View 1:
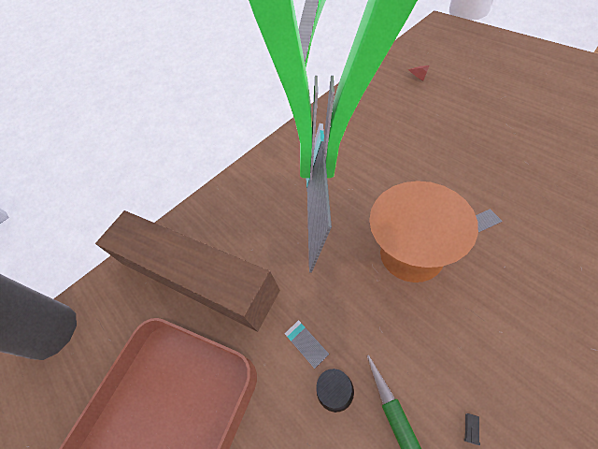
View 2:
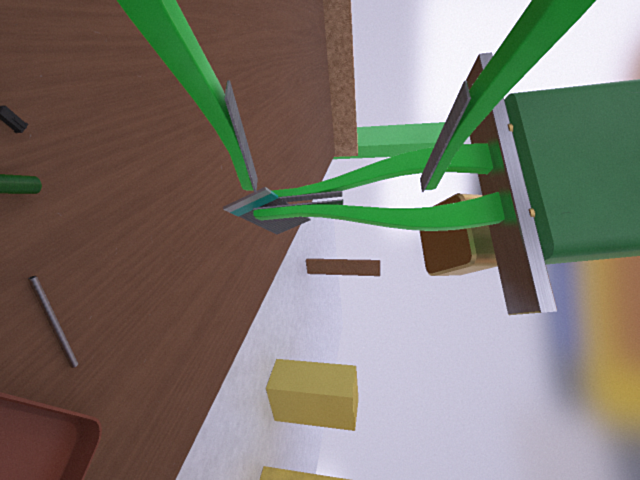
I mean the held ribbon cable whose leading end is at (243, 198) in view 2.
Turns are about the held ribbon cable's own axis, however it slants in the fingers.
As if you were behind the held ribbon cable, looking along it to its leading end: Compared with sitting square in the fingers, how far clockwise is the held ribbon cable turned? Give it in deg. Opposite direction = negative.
12.2
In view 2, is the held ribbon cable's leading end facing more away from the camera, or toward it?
toward
